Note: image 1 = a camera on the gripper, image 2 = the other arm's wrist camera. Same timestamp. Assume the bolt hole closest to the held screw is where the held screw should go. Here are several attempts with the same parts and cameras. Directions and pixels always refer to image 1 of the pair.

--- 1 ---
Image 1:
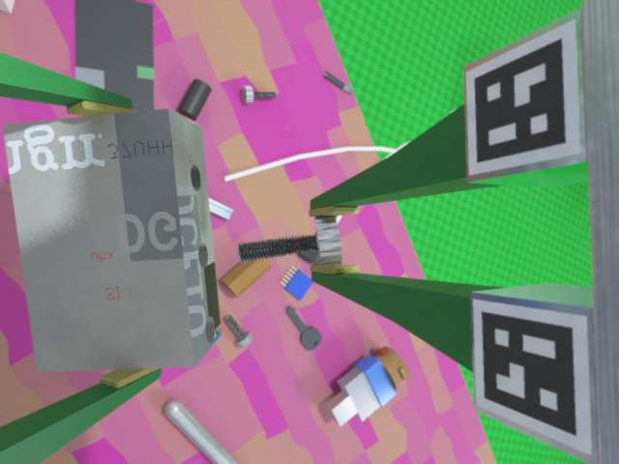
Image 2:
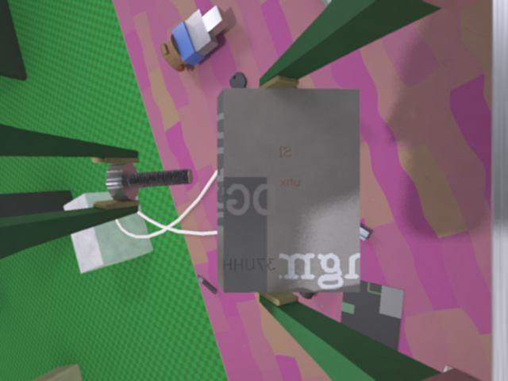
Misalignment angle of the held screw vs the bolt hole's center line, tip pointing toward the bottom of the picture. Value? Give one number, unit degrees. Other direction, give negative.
5

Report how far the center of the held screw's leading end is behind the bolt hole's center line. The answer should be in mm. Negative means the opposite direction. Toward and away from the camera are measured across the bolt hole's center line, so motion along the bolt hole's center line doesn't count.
1.2

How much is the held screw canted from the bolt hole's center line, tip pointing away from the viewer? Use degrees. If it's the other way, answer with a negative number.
-5
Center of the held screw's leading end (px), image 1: [239, 253]
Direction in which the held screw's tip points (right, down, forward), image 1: [-0.99, 0.15, 0.00]

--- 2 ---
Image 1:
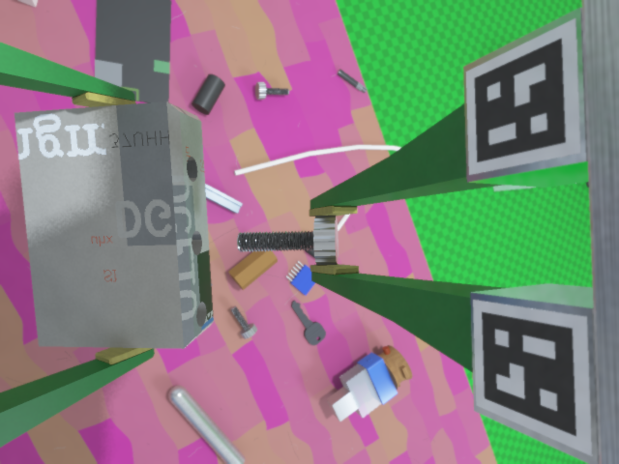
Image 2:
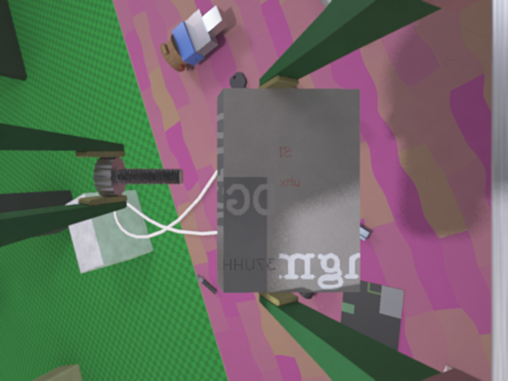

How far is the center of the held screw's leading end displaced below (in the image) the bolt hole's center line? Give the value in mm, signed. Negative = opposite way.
0.0

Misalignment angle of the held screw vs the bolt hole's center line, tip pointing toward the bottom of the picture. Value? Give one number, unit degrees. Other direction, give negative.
0

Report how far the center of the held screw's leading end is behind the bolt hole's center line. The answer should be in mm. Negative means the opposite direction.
0.0

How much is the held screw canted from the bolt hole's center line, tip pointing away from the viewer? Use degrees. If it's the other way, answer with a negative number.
0
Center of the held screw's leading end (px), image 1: [239, 242]
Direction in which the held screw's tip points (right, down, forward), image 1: [-0.99, 0.02, 0.13]

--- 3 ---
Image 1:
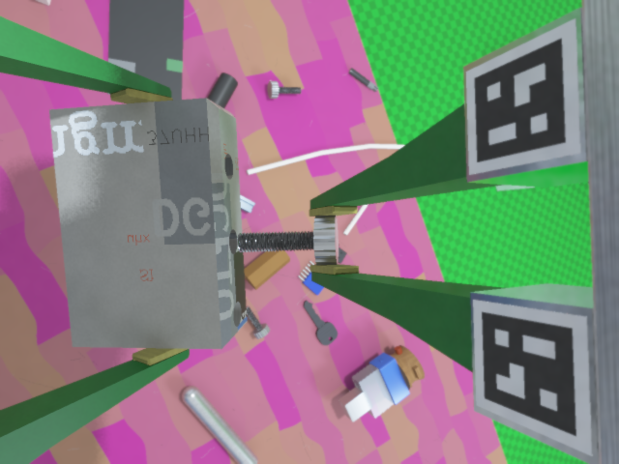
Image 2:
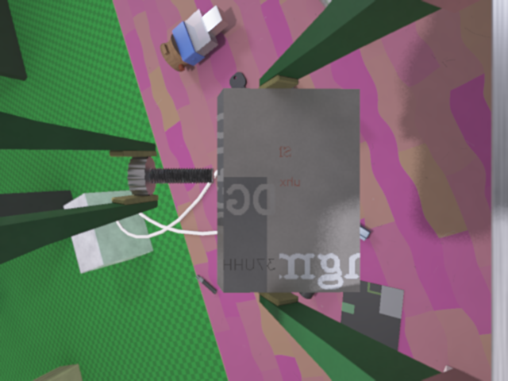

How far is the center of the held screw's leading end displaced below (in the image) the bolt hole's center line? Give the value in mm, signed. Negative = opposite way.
0.3

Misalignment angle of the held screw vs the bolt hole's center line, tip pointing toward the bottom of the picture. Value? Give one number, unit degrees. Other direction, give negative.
0

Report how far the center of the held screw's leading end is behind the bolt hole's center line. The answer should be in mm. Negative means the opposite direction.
0.3

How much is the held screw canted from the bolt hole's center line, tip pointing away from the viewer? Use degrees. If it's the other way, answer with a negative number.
0
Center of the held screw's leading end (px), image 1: [239, 242]
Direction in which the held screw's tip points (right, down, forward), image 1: [-0.99, 0.03, 0.13]
